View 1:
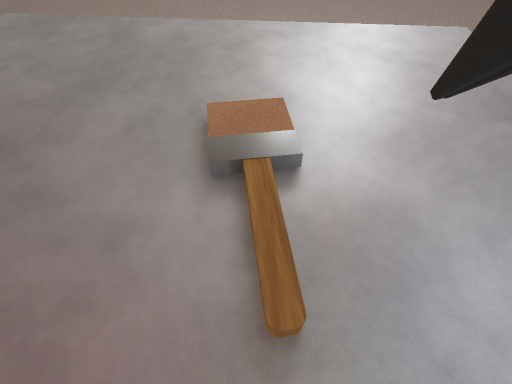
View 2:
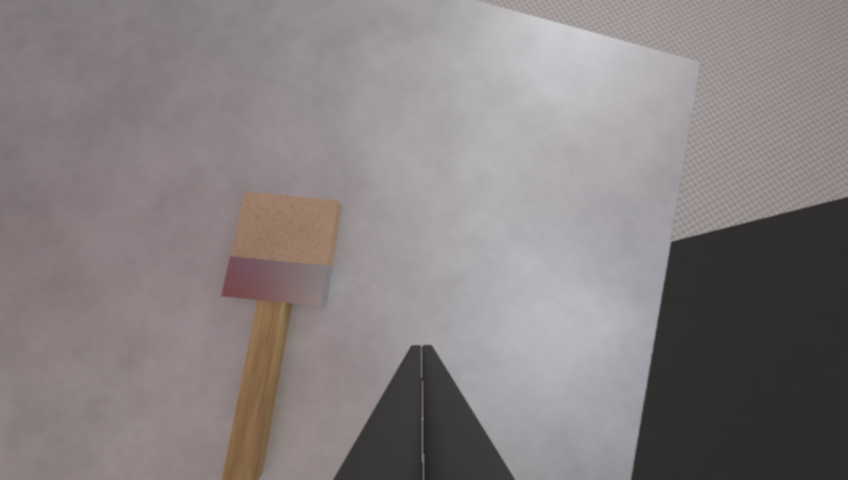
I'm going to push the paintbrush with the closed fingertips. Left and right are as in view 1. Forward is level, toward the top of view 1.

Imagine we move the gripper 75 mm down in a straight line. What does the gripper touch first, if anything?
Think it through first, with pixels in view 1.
Path of the gripper's tip: (438, 94) to (389, 186)
Height above the table: 60 mm to -15 mm
After 60 mm, a finger hits the table at (396, 174).
Answer: The table
